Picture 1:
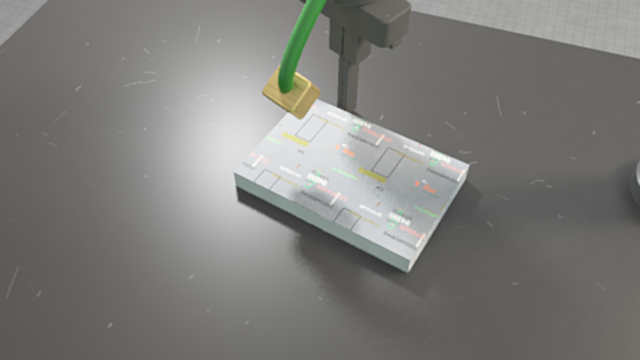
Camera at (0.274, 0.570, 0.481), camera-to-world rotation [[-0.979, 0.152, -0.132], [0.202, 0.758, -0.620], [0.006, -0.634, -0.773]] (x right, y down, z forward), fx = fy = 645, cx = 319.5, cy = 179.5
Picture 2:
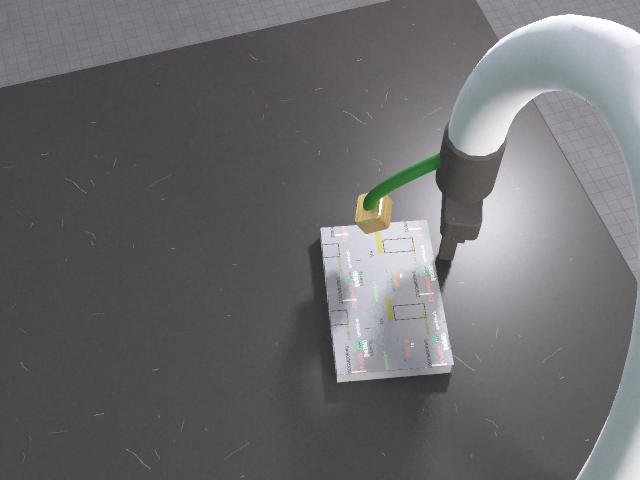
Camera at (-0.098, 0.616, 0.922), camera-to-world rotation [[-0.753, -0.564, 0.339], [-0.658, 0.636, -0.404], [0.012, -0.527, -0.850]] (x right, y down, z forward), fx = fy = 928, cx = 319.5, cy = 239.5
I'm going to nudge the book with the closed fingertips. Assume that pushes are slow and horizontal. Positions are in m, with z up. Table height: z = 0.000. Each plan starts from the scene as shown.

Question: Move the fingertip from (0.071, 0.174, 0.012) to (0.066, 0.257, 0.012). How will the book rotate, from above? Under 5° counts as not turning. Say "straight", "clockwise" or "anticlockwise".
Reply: clockwise

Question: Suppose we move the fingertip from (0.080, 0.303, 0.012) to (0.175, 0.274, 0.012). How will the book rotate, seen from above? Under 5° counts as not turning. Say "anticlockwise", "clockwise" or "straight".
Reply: clockwise

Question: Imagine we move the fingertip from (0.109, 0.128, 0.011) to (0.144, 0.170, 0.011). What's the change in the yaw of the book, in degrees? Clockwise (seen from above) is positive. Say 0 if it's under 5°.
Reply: 0

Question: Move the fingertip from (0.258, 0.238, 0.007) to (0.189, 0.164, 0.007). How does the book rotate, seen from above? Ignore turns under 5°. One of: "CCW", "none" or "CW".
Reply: CW

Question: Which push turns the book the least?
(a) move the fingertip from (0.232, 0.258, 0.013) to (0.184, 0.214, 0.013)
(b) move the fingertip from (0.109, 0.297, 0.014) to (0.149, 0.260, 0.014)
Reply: (a)

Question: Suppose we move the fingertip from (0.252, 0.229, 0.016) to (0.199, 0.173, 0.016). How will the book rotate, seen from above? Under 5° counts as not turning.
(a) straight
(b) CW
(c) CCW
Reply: b

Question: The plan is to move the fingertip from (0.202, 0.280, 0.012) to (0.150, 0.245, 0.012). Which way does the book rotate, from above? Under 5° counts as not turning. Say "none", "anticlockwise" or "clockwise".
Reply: anticlockwise

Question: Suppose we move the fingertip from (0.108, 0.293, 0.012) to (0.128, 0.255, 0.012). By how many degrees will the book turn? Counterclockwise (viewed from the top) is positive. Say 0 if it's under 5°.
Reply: 0

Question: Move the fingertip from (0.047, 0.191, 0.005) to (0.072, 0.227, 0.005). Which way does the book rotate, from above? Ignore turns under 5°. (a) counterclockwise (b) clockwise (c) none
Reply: b
